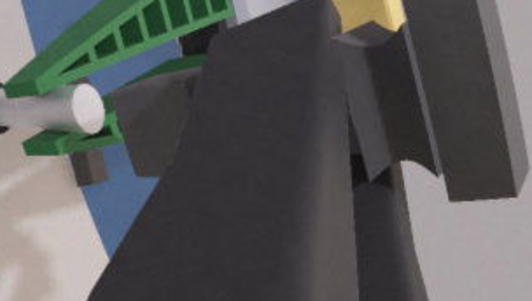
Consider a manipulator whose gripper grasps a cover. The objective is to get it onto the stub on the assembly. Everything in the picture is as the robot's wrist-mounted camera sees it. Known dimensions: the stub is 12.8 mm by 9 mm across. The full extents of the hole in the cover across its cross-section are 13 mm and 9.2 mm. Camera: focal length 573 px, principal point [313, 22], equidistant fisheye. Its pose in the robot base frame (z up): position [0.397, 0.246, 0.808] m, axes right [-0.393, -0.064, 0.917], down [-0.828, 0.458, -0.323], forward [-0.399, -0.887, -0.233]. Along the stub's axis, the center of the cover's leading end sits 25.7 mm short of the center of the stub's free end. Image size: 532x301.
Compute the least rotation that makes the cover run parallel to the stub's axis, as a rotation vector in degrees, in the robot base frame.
[-5, -2, 1]
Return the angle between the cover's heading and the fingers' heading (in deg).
70.0°
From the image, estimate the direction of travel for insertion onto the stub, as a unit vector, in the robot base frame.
[0.00, -0.41, -0.91]
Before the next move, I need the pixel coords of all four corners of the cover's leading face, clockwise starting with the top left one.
[108, 92], [159, 74], [183, 153], [135, 178]
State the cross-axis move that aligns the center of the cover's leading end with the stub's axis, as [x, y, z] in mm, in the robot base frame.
[2.1, -2.6, 1.2]
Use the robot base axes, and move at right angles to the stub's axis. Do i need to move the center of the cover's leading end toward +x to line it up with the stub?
yes
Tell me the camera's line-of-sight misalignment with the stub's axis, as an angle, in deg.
31.9°
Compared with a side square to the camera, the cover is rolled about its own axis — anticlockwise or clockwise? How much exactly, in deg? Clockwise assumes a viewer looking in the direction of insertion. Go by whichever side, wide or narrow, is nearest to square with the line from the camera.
anticlockwise, 13.9°
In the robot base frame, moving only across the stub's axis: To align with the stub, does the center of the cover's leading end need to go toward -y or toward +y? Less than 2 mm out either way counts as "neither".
-y
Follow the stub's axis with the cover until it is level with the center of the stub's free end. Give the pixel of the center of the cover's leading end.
[85, 122]
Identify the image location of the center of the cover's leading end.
[147, 125]
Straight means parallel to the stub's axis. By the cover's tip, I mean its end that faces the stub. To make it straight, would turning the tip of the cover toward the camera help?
No
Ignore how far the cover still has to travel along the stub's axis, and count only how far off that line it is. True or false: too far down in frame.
True
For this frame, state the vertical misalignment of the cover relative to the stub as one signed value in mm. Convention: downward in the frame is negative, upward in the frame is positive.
-3 mm
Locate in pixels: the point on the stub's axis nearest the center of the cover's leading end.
[150, 109]
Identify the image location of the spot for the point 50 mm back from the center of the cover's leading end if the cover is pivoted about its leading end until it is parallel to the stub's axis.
[342, 127]
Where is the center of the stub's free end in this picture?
[88, 108]
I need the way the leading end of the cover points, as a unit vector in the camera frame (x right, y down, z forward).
[-0.83, 0.19, 0.53]
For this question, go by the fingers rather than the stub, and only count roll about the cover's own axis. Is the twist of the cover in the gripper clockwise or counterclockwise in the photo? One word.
clockwise
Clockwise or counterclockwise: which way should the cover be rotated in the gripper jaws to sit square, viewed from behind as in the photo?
Counterclockwise
